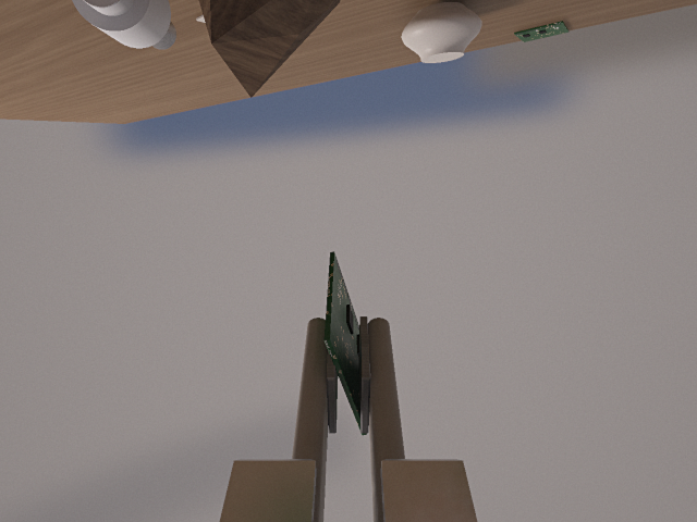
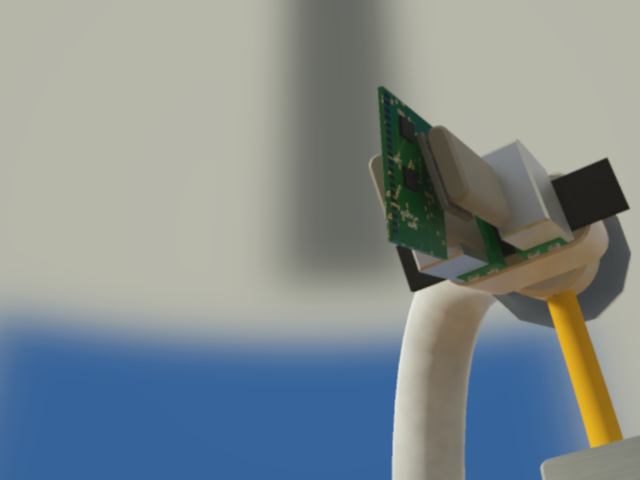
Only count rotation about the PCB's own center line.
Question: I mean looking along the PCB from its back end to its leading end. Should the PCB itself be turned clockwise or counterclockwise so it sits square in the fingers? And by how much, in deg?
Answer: Clockwise, 15°

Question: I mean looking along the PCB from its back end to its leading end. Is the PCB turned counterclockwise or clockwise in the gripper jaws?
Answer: Counterclockwise

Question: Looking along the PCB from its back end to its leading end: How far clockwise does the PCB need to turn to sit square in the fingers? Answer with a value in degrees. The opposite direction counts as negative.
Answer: 15

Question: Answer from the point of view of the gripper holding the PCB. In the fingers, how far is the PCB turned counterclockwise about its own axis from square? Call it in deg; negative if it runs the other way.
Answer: 15
